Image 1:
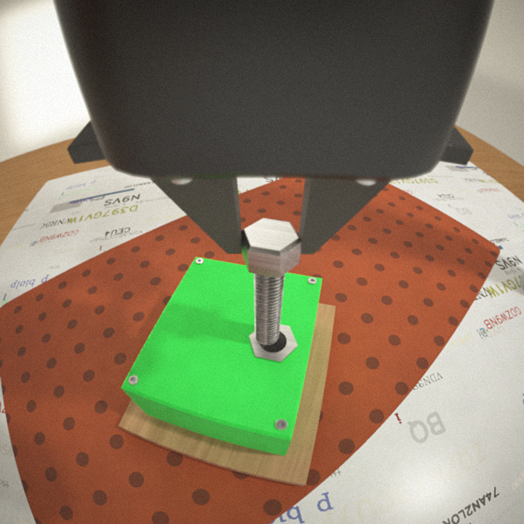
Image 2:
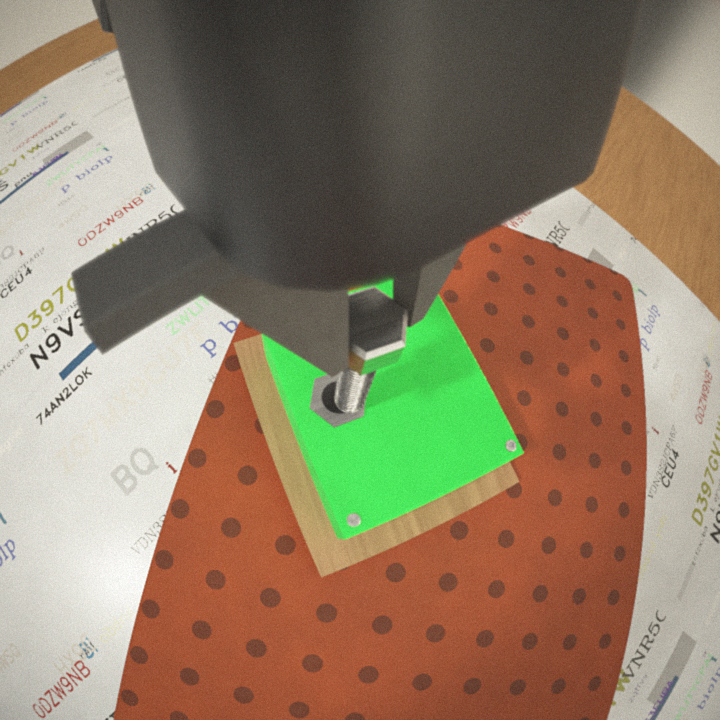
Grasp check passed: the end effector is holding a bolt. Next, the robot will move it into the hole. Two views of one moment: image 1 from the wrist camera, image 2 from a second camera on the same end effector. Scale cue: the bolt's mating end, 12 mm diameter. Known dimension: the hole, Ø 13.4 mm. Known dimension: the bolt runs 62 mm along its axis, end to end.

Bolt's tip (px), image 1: (266, 335)
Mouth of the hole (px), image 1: (273, 340)
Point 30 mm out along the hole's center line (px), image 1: (274, 301)
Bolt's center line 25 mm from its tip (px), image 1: (268, 303)
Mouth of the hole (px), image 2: (338, 397)
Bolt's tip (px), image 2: (349, 398)
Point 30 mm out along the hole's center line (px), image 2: (345, 365)
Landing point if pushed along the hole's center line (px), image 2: (349, 399)
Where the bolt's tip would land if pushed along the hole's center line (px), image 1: (266, 335)

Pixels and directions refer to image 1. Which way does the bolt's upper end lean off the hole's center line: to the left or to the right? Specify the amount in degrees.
1° right

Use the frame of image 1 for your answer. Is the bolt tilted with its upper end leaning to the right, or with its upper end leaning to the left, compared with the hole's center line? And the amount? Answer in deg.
1° right

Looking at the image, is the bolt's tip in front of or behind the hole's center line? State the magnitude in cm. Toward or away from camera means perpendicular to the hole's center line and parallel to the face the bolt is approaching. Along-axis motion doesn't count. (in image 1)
0.3 cm behind

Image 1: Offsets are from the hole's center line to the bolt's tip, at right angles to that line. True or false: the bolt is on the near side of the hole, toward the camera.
False

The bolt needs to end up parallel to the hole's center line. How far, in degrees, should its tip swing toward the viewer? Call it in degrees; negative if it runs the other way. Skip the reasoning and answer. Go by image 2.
1
